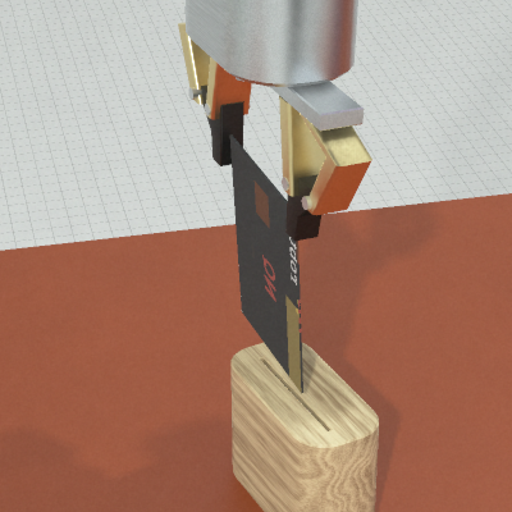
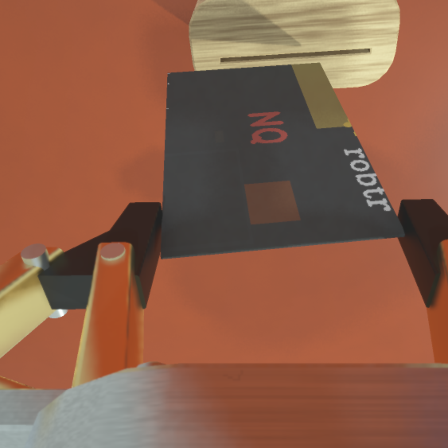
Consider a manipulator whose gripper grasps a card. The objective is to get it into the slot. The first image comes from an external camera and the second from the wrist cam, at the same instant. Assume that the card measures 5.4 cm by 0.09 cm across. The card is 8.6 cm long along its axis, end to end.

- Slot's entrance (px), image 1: (294, 392)
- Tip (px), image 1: (271, 351)
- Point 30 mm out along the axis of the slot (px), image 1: (295, 327)
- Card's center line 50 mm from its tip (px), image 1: (266, 251)
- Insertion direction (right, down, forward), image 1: [-0.02, 0.83, 0.56]
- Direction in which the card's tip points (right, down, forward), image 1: [0.01, 0.74, 0.68]
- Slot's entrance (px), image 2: (294, 55)
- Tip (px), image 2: (244, 68)
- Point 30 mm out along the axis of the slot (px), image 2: (301, 88)
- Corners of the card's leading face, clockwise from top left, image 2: (171, 72), (315, 62), (315, 64), (171, 74)
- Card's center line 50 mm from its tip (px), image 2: (263, 150)
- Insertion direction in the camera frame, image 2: [0.01, -0.64, 0.77]
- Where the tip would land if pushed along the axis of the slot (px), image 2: (244, 60)
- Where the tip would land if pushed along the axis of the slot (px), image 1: (271, 369)

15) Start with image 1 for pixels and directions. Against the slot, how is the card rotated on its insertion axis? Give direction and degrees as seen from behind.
Clockwise 2.4°

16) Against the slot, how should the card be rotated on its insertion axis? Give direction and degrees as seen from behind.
Anticlockwise 2.4°

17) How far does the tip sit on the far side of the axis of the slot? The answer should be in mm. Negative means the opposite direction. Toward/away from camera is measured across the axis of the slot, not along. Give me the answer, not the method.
16

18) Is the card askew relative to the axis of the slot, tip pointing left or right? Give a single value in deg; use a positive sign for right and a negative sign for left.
2.1

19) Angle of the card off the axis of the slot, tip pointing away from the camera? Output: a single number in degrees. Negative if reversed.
8.5

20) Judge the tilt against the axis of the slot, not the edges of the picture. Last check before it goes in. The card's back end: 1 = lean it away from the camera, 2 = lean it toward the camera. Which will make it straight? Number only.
1

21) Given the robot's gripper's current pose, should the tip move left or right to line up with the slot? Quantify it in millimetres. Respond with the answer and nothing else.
Right, 9 mm

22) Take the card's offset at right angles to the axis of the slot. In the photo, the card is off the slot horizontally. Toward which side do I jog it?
The right side

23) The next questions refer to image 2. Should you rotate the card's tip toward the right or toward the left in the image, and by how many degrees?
Toward the right, 6.1°
